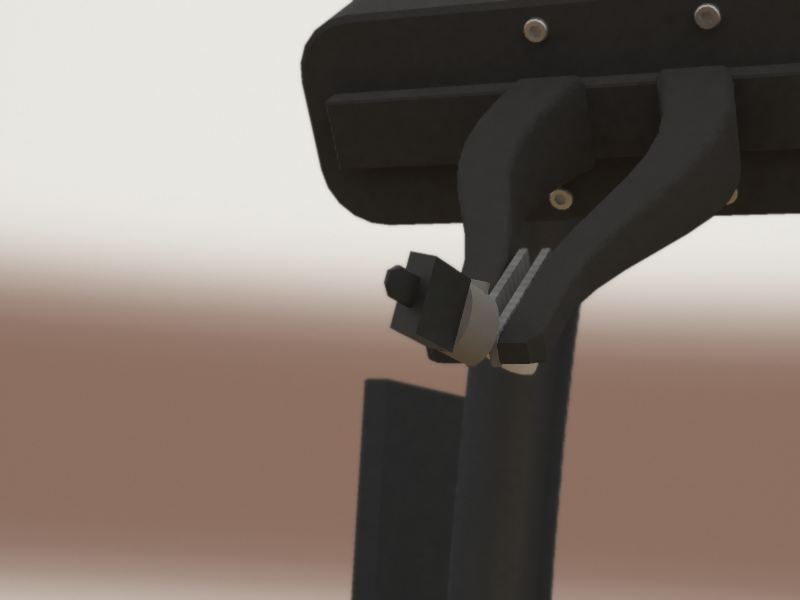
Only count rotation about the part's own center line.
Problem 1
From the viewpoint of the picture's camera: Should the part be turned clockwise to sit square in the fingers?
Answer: no
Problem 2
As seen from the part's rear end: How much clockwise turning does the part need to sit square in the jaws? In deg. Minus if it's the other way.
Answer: +11
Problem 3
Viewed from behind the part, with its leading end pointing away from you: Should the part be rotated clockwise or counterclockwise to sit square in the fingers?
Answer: clockwise
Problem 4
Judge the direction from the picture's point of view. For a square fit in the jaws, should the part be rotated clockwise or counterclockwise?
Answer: counterclockwise
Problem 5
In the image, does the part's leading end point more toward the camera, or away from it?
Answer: toward
